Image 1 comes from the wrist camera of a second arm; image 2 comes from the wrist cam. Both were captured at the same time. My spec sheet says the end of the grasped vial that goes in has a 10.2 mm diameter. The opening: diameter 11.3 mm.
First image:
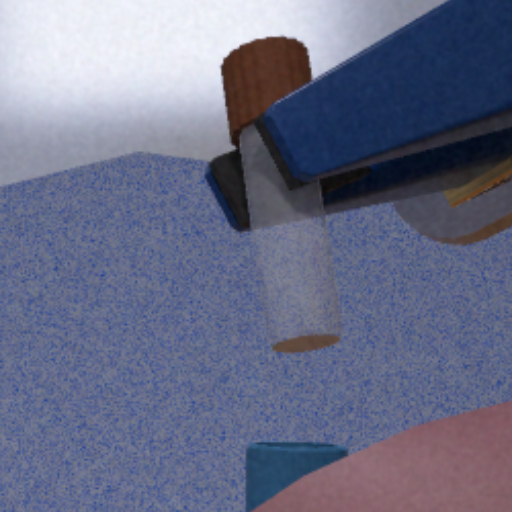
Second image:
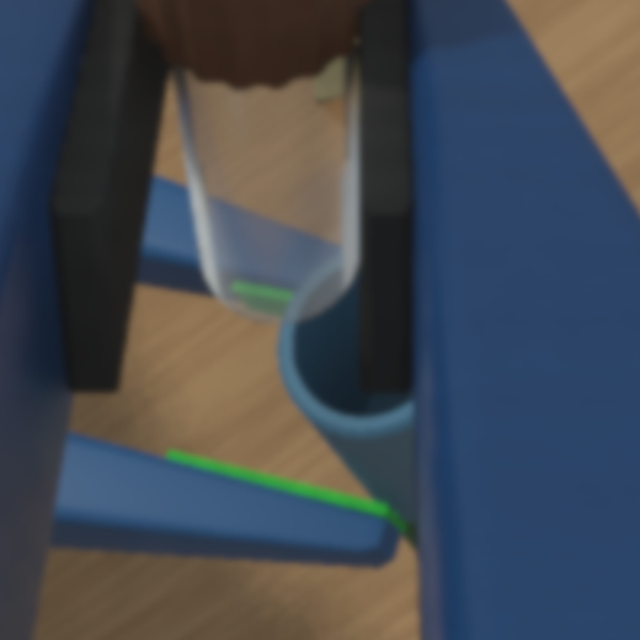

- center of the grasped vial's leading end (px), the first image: (305, 343)
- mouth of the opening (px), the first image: (296, 444)
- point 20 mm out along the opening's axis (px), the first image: (298, 300)
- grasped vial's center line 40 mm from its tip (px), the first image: (266, 81)
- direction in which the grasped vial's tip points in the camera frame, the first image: [0.08, 0.97, -0.24]
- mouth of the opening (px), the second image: (369, 335)
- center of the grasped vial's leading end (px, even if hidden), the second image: (280, 253)
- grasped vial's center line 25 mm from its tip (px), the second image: (263, 50)
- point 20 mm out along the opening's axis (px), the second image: (286, 213)
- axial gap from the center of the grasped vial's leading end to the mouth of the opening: 14 mm
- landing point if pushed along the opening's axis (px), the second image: (338, 335)
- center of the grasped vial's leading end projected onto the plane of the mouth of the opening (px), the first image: (304, 446)
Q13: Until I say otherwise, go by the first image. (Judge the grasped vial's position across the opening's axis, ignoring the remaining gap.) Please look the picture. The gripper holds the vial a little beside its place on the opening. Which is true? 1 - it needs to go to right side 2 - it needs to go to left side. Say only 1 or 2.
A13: 2
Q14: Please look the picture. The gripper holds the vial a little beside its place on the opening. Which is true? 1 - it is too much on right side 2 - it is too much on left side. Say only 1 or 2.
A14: 1
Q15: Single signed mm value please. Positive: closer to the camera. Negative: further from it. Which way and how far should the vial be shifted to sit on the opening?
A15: -2
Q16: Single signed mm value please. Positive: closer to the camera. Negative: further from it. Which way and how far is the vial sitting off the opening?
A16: 2
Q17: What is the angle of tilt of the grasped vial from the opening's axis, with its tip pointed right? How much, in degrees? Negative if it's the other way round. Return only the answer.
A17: 9
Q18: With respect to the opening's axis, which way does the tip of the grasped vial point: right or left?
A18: right
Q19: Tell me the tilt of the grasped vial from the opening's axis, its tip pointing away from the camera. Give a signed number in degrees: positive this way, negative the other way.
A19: -12
